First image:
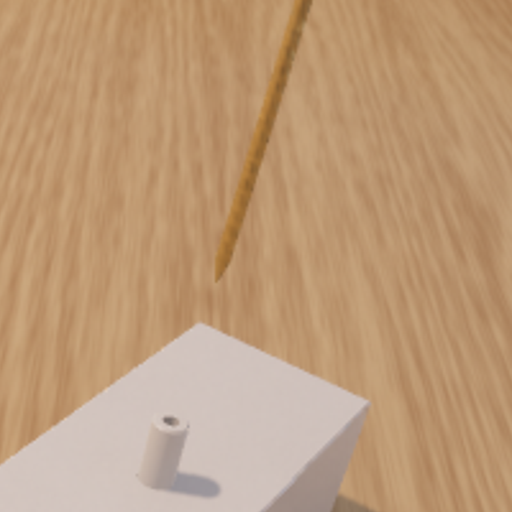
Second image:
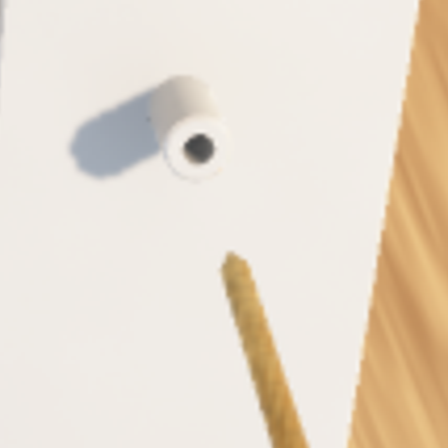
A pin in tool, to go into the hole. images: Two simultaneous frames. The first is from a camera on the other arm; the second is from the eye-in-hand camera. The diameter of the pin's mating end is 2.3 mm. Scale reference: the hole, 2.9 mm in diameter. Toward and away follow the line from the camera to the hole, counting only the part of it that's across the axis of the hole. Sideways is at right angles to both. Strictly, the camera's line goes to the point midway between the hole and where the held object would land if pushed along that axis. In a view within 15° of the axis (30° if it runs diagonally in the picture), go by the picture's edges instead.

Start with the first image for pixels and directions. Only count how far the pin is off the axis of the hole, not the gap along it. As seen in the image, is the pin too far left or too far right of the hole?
Too far right
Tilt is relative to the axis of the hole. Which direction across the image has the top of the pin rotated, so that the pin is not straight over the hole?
Right
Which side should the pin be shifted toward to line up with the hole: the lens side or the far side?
the far side
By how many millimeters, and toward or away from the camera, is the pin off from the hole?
1.1 mm toward the camera.
